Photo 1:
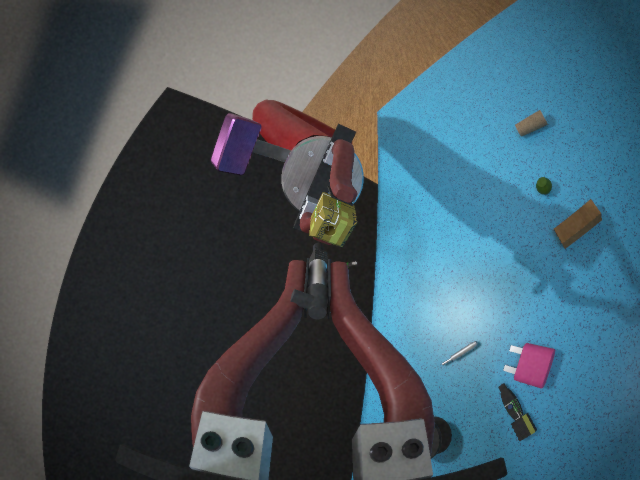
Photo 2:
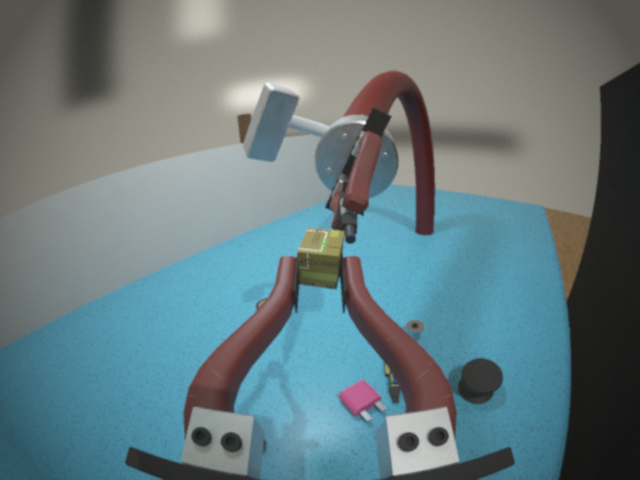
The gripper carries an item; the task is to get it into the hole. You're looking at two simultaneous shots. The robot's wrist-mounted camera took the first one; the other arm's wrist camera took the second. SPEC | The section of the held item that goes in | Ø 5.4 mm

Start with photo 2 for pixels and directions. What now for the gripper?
Swing the item's back end 9 deg right, pivoting on its tip. Move the item 10.7 mm left and 3.2 mm to the far side. Then push it straight in.
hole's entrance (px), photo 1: (329, 231)
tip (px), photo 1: (318, 247)
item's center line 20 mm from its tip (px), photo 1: (317, 268)
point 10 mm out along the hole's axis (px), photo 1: (330, 243)
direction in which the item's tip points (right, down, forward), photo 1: [0.00, -0.44, 0.90]
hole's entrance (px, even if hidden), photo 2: (327, 240)
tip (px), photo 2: (350, 239)
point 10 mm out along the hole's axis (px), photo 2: (330, 229)
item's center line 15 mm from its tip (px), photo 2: (348, 222)
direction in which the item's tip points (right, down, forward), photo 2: [-0.04, 0.61, -0.79]
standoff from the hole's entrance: 0.6 mm
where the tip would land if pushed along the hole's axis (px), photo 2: (350, 240)
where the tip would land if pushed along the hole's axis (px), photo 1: (318, 246)
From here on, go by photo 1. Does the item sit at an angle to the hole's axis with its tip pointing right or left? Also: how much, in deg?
1 deg left
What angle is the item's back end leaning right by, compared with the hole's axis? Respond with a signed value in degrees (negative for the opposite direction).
+1
